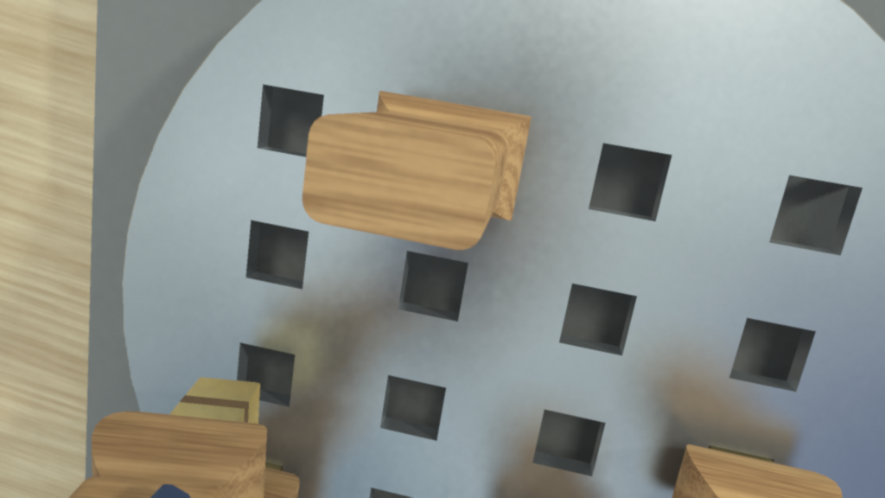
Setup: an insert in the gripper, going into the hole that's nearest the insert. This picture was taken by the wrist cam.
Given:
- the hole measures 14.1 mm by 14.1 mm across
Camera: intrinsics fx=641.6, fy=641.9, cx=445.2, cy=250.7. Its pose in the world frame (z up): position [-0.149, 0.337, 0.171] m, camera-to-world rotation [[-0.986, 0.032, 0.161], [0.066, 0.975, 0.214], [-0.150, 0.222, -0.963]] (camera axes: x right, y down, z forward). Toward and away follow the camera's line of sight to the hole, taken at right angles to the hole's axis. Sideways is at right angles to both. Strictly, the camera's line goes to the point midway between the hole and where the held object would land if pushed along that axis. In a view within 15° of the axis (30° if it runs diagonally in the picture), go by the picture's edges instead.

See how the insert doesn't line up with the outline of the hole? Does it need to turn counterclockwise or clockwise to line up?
clockwise
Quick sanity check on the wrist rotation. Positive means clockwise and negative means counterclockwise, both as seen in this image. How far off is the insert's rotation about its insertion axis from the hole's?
-3°
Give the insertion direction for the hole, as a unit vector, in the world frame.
[0.00, 0.00, -1.00]
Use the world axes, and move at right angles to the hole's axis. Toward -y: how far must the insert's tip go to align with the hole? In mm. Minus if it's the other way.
1.7
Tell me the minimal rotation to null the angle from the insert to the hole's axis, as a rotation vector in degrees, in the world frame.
[2, 8, 0]
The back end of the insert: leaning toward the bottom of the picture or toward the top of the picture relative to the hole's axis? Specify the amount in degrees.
7° down
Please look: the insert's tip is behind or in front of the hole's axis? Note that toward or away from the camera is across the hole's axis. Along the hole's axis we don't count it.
behind
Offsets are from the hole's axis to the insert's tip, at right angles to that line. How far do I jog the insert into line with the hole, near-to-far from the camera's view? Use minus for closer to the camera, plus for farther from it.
-3.7 mm
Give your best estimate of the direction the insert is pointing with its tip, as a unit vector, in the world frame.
[0.15, -0.04, -0.99]
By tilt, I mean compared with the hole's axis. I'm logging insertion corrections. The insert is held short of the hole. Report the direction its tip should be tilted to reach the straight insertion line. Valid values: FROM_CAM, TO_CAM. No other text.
TO_CAM
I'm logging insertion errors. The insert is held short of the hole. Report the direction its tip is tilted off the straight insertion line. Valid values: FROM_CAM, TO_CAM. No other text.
FROM_CAM
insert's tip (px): (235, 398)
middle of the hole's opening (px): (264, 375)
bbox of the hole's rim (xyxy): [235, 342, 295, 407]
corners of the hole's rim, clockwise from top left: (240, 342), (295, 354), (289, 407), (235, 394)
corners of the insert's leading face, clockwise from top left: (215, 378), (255, 382), (254, 418), (214, 414)
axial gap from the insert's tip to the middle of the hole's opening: 9.4 mm
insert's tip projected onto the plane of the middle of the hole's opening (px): (252, 381)
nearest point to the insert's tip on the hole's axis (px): (247, 391)
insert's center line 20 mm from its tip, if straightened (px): (188, 442)
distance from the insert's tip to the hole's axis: 3.8 mm
